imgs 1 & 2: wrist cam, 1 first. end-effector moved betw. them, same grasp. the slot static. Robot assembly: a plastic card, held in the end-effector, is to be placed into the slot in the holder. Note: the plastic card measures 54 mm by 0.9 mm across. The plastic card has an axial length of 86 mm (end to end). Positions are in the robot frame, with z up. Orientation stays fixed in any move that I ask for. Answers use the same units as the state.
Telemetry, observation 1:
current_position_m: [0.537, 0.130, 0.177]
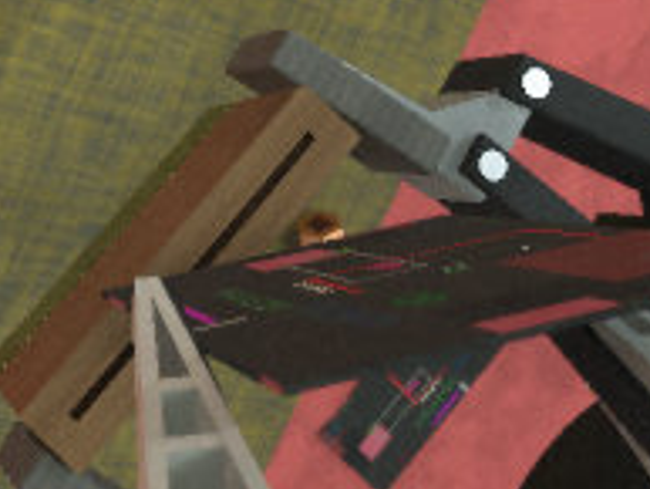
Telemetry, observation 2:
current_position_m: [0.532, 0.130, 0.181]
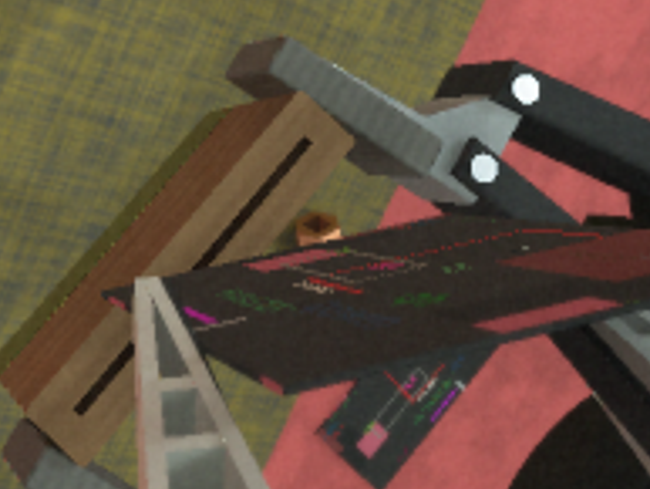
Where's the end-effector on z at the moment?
0.181 m
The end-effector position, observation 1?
[0.537, 0.130, 0.177]
